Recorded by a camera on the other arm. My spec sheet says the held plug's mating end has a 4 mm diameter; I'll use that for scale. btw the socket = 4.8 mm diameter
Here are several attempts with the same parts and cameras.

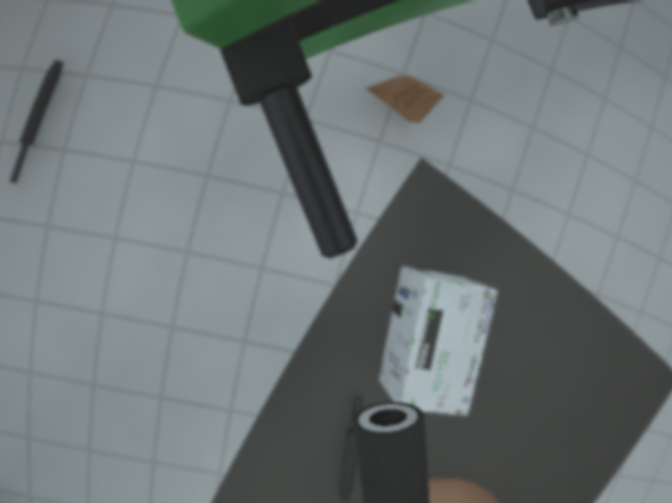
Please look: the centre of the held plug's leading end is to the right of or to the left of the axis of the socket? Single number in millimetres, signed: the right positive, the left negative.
-3
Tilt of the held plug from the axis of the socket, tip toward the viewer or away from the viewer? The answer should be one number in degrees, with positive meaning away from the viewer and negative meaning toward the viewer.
-3
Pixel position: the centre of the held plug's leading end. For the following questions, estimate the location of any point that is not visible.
(342, 253)

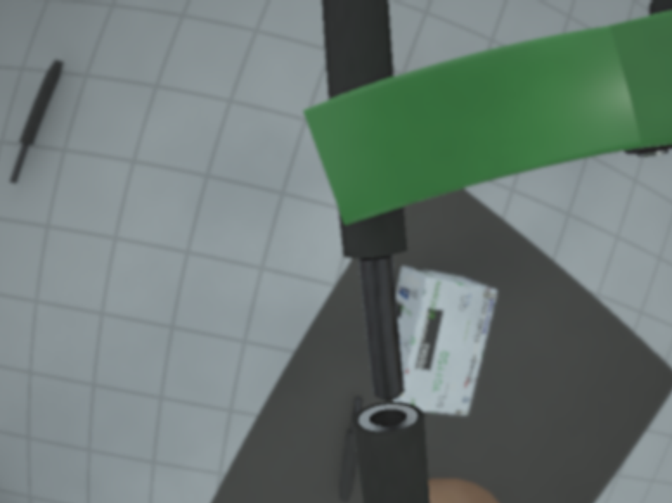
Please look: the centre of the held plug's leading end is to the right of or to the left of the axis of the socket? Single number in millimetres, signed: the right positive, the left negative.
0
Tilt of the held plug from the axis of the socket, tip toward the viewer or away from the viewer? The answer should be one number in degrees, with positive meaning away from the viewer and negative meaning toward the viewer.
-2
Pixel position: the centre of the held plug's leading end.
(389, 396)

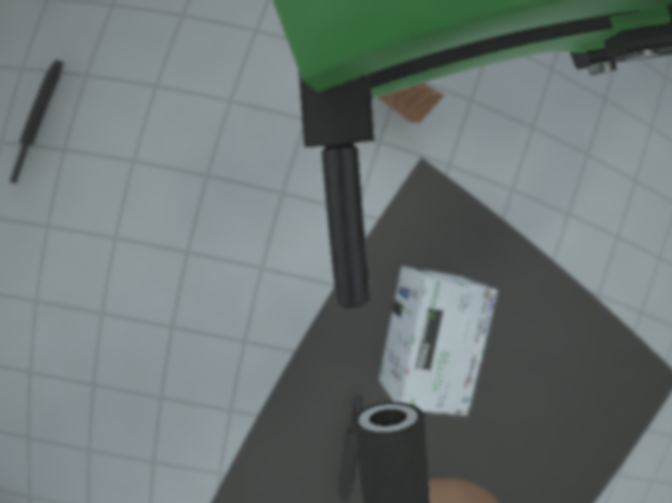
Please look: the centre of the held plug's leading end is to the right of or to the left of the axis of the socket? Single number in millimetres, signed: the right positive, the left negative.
-3
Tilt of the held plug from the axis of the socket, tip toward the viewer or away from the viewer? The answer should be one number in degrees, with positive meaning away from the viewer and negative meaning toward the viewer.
1
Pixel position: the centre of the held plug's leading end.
(353, 304)

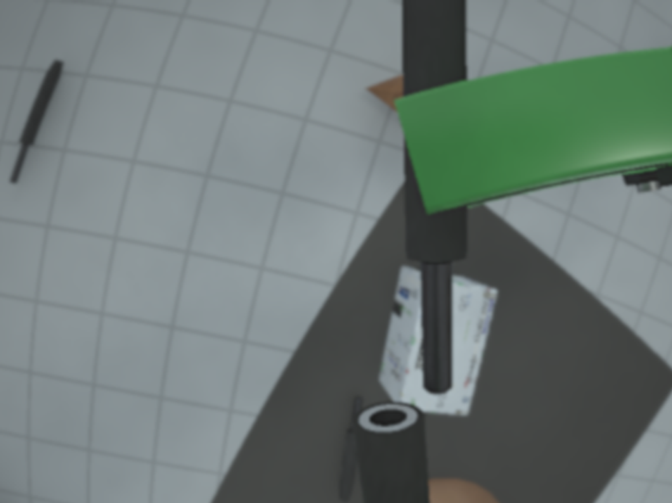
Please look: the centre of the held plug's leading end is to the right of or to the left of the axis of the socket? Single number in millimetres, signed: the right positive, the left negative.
7
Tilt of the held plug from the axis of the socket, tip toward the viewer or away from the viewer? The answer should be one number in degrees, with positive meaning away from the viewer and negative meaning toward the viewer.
0
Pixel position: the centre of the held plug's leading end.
(437, 390)

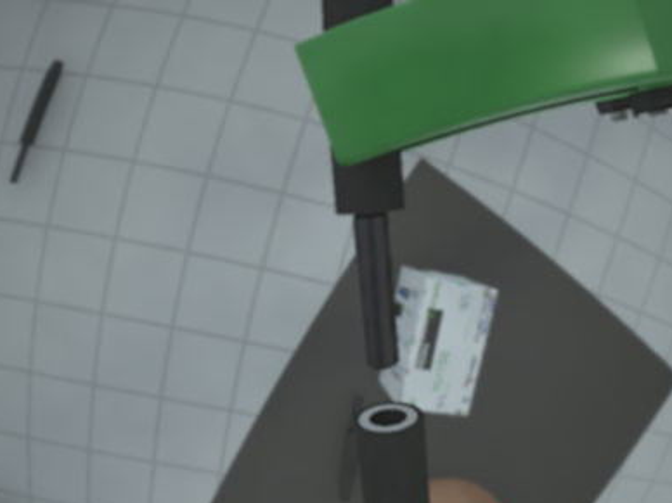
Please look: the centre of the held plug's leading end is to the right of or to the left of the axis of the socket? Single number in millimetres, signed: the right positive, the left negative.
0
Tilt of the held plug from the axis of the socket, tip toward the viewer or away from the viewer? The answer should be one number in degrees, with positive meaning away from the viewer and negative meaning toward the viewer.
0
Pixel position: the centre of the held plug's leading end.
(383, 365)

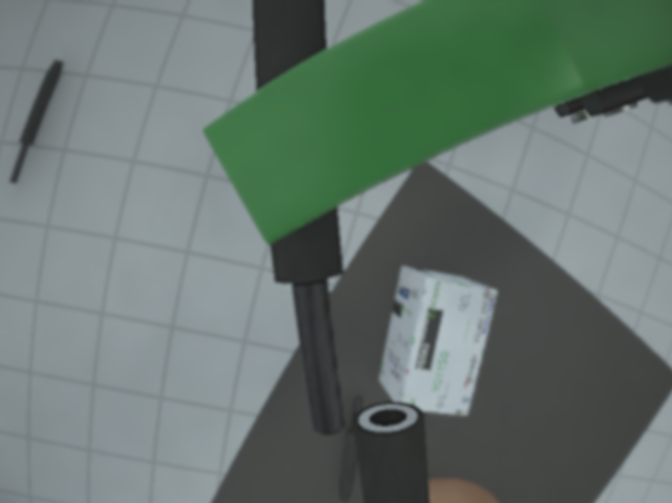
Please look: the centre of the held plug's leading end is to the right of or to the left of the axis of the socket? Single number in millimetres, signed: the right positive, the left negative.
-7
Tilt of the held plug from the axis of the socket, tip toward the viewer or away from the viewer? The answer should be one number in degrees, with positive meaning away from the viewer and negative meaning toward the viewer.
-2
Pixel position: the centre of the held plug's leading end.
(329, 430)
